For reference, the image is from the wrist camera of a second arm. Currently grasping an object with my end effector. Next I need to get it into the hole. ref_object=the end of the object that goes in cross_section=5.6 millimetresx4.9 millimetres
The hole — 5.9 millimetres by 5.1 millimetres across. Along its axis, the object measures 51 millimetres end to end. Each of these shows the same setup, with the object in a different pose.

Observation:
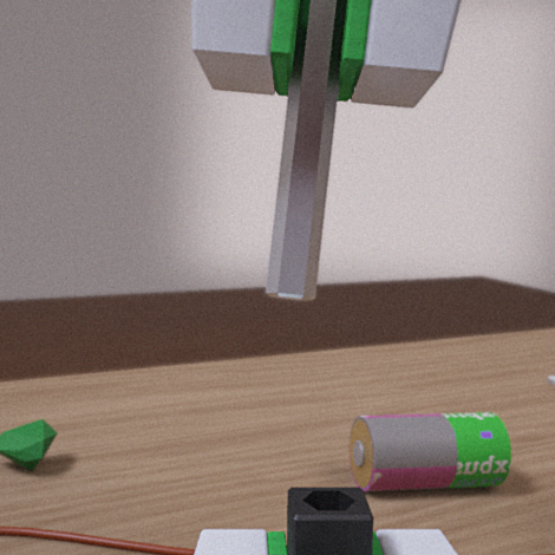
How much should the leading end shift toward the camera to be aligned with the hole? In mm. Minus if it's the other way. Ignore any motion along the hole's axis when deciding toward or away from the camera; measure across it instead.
+5.5
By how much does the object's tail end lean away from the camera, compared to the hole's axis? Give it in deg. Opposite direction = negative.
+14
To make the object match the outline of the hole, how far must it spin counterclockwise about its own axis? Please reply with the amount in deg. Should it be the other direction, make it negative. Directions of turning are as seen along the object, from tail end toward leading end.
+5

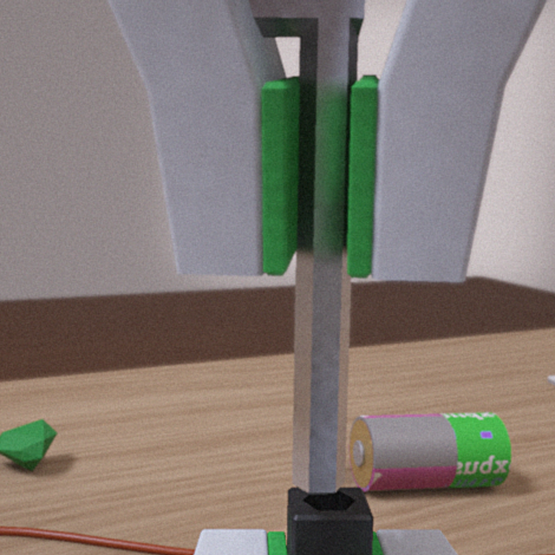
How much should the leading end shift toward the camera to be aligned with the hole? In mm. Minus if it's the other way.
-3.2
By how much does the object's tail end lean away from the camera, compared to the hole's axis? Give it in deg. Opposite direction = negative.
0
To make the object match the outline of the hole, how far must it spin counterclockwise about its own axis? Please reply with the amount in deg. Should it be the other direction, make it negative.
-3

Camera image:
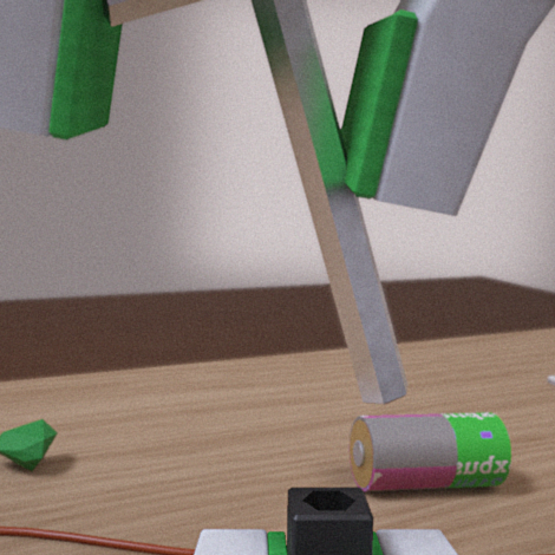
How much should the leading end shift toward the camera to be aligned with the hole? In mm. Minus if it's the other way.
+4.4
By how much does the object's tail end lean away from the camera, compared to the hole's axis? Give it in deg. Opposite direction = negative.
-5
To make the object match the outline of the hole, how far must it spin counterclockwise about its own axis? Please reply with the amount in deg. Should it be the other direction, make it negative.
-15

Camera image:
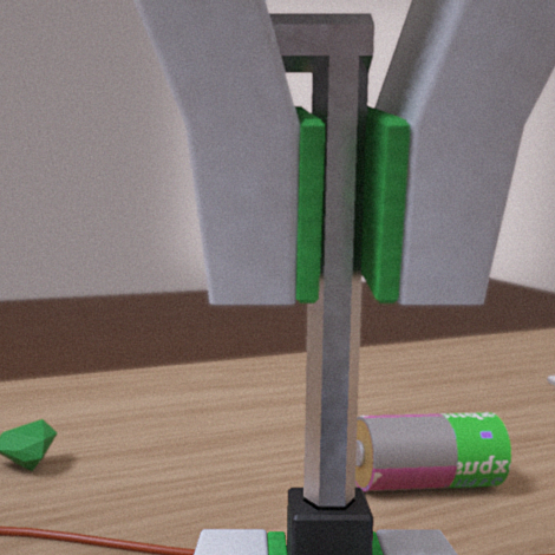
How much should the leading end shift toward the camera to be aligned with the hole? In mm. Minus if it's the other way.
0.0
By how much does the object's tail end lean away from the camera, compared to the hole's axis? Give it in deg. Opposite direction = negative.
0
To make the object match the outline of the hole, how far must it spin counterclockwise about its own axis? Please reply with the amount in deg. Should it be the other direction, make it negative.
0

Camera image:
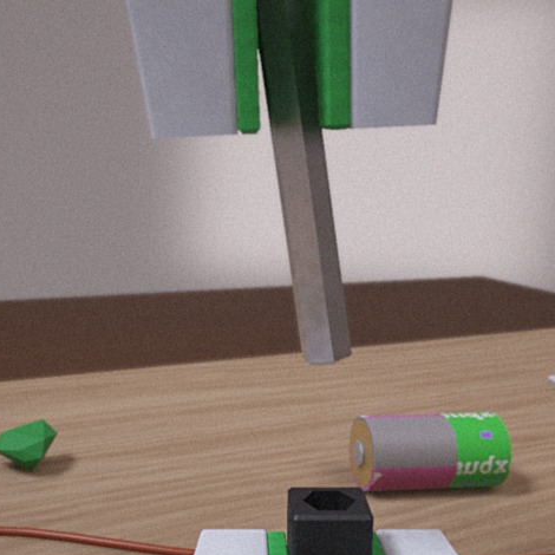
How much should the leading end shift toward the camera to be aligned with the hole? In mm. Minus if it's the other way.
+3.0
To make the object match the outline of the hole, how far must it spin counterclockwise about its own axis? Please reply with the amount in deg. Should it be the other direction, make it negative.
+22

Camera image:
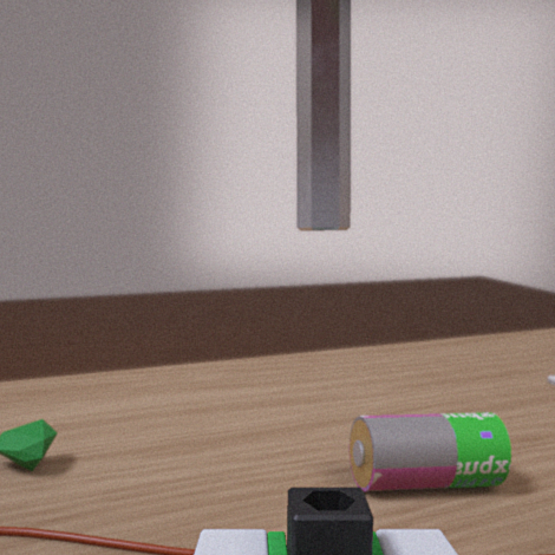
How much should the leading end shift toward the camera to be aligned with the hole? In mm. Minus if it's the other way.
+1.0
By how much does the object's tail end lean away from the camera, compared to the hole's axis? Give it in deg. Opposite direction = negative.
+6
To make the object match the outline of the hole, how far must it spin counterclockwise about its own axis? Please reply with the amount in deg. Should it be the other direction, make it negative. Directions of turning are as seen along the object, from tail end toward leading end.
+2

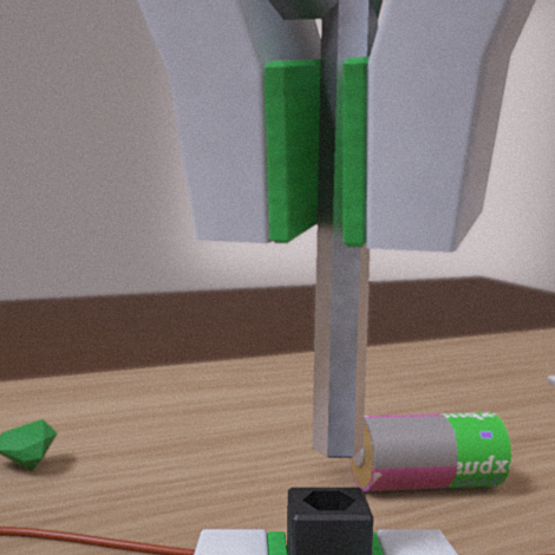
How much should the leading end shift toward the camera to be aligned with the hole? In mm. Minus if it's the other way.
+1.3
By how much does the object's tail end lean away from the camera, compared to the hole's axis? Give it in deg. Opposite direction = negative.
0
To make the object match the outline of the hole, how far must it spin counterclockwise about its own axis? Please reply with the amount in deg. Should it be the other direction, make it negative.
+1

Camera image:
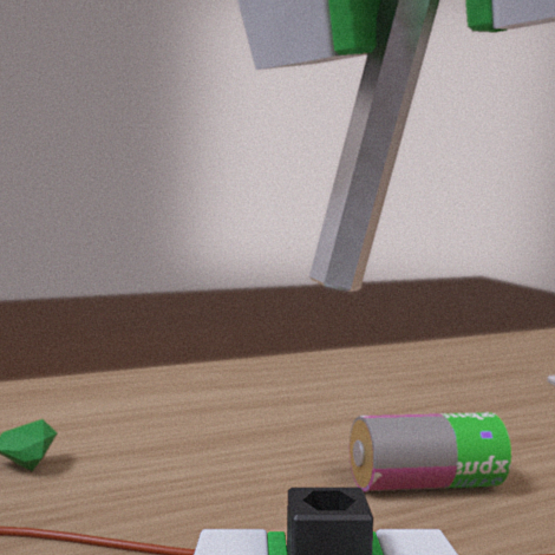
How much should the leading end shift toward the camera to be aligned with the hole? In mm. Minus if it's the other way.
+1.1
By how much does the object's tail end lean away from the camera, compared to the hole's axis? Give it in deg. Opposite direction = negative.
+2
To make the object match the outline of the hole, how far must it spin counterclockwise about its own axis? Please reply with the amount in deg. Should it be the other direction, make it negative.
+1
